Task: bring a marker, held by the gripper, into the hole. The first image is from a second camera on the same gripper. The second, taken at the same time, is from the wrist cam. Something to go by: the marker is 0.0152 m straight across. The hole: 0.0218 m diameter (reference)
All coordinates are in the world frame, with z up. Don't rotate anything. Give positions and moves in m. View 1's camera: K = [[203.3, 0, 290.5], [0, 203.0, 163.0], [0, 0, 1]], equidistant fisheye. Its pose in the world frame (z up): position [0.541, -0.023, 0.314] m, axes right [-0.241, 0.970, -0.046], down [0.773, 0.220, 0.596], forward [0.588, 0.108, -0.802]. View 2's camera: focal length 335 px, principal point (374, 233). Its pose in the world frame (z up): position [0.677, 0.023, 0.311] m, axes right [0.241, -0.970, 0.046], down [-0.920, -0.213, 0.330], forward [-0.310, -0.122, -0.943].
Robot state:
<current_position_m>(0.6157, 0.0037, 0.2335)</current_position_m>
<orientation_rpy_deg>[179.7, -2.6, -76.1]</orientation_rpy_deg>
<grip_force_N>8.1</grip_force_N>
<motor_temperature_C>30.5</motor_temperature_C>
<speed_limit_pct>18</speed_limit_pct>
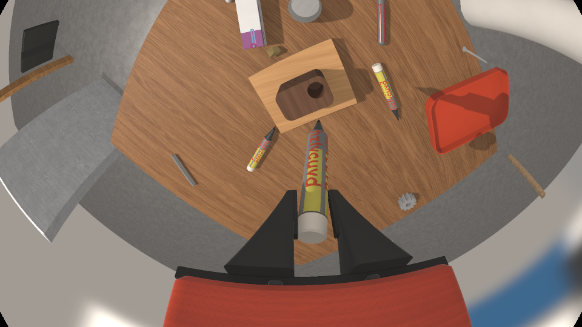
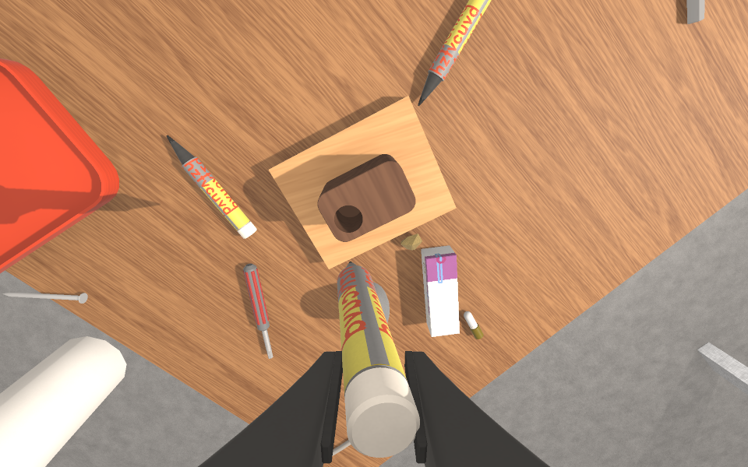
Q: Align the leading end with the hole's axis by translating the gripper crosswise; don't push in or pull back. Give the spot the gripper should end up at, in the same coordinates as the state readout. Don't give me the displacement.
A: (0.6124, 0.0063, 0.2335)

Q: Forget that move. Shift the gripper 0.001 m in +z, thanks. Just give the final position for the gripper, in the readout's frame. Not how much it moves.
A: (0.6157, 0.0037, 0.2345)
